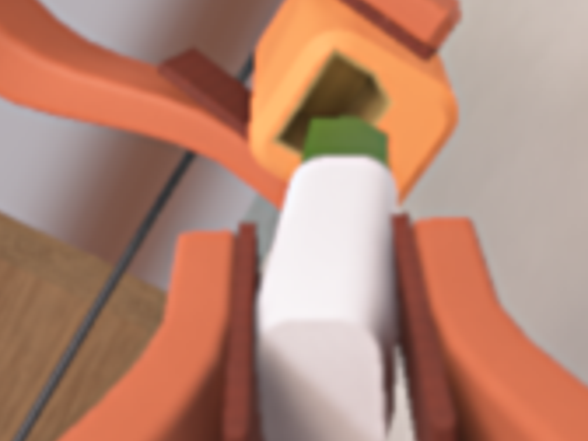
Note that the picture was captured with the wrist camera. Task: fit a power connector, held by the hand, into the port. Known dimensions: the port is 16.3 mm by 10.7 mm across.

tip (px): (353, 172)
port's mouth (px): (335, 115)
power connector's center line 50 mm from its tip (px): (324, 368)
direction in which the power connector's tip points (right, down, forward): [0.17, -0.24, 0.96]
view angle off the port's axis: 23°

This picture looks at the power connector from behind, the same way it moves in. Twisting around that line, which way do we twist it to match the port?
Clockwise.

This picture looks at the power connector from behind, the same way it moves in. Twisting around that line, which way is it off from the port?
Counterclockwise.

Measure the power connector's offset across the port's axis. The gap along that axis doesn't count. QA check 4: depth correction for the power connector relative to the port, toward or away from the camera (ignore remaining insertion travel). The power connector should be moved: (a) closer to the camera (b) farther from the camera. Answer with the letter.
a

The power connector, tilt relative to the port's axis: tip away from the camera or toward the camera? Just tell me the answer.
away

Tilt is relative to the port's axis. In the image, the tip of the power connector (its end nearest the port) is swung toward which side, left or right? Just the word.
right
